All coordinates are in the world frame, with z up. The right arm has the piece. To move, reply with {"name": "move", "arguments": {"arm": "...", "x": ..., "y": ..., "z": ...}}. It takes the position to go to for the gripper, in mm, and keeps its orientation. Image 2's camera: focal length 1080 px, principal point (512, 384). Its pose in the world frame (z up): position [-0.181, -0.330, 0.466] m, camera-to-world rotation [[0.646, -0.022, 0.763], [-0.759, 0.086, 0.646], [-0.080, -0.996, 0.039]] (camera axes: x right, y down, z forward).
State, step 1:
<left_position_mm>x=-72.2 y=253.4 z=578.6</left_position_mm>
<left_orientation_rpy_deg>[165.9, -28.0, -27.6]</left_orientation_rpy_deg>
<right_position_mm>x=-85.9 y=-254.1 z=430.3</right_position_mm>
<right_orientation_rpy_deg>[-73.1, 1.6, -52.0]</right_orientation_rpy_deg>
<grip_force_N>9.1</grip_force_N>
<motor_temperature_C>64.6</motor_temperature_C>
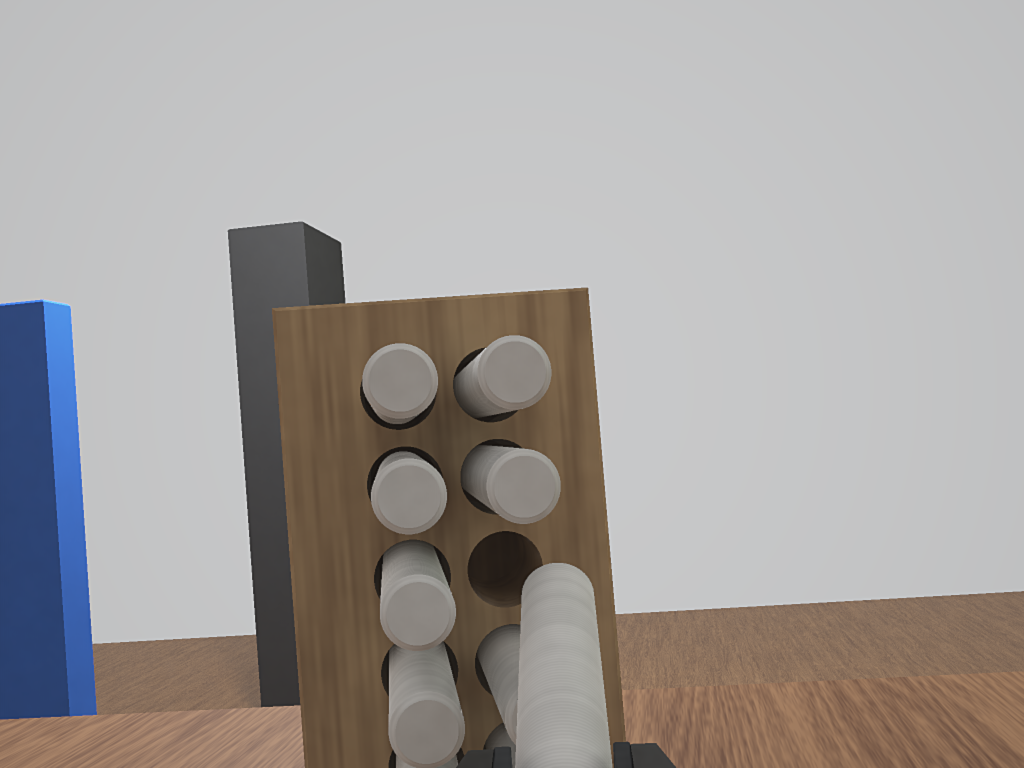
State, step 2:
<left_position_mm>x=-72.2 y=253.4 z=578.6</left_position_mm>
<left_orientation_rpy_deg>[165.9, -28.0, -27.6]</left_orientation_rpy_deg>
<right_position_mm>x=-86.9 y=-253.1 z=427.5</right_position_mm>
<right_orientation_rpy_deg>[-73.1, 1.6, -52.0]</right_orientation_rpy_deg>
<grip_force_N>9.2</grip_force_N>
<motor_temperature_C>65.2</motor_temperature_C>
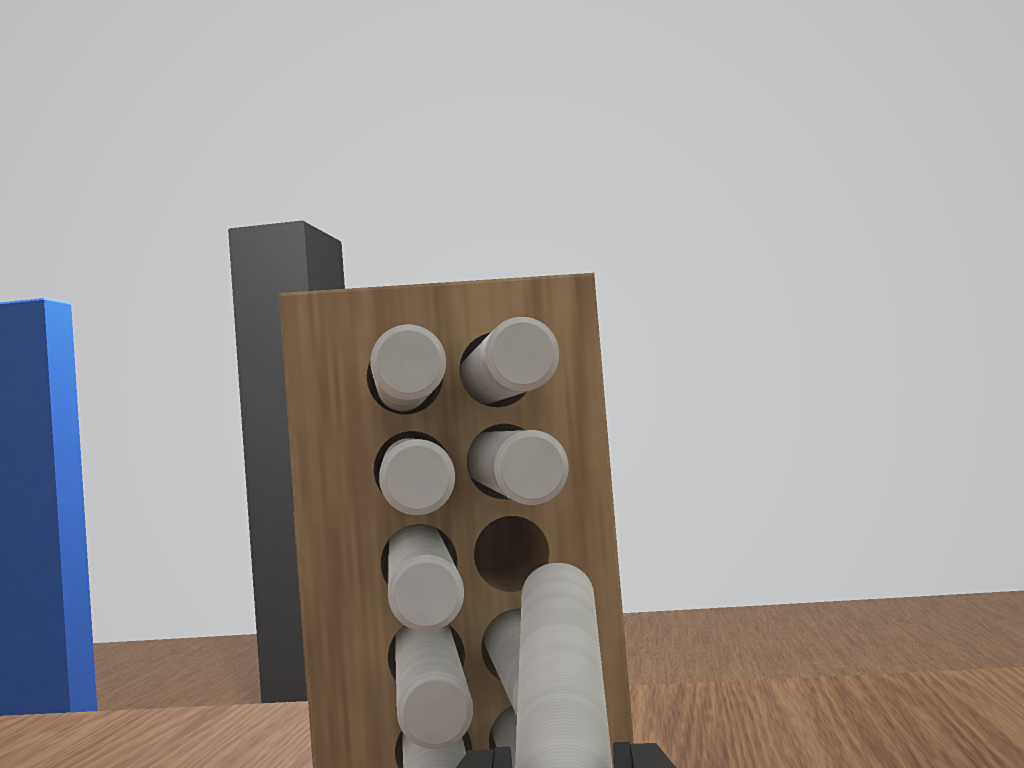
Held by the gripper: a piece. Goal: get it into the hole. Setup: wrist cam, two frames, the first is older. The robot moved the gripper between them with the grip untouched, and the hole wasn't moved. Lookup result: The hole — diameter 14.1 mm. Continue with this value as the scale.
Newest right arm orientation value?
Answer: [-73.1, 1.6, -52.0]
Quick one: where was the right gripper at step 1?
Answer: x=-85.9 y=-254.1 z=430.3
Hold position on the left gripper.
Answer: {"name": "move", "arguments": {"arm": "left", "x": -72.2, "y": 253.4, "z": 578.6}}
